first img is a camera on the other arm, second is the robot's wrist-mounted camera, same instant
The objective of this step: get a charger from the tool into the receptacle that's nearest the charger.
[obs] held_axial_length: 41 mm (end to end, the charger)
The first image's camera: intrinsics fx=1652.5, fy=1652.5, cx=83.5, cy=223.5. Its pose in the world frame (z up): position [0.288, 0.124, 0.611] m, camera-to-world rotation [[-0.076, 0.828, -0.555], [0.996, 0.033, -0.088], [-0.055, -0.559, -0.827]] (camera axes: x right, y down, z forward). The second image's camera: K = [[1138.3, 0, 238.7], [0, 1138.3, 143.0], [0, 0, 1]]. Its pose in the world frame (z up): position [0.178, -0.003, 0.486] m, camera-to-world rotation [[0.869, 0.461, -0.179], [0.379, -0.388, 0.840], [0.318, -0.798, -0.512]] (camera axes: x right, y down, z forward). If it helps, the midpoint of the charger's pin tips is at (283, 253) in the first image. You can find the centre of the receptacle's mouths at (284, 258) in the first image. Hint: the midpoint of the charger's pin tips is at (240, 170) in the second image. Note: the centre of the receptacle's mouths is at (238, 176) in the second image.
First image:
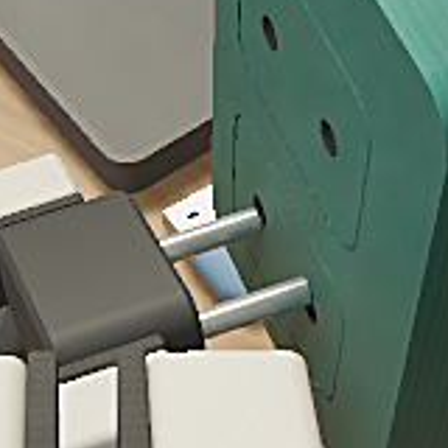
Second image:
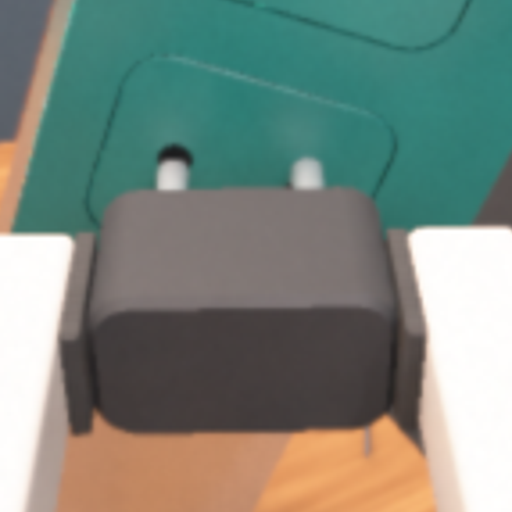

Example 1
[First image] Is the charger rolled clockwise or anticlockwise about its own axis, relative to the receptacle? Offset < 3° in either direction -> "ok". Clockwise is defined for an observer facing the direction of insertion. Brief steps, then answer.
Across its tip, its midline runs from (281, 242) to (284, 264)
Matched to the receptacle, that would run from (283, 246) to (282, 261)
So it's rolled about 19° anticlockwise
Answer: anticlockwise
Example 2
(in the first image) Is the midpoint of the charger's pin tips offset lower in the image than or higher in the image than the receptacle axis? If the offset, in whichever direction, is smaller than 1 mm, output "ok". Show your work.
Tip at (283, 253), receptacle at (284, 258)
Gap along the axis ≈ 0.1 mm
Pushed straight in, it lands at (284, 253)
Its miss has a component of 4.6 px toward the top of the picture
Scale that way ≈ 6.58 px/mm
Offset = 4.6 / 6.58 = 0.7 mm
Answer: ok
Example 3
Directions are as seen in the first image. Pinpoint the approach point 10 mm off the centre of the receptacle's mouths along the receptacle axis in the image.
(223, 278)
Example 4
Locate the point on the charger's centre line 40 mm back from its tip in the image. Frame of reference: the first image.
(34, 337)
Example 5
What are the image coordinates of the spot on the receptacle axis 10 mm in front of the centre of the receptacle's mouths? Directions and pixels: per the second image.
(238, 218)
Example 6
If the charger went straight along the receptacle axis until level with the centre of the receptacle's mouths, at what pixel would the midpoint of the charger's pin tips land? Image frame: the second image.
(240, 169)
